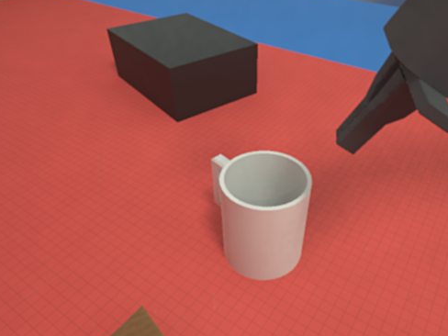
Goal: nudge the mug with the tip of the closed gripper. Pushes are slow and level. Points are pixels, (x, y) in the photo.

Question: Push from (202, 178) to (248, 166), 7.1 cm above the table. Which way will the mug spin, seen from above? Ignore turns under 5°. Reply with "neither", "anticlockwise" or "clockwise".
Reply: clockwise
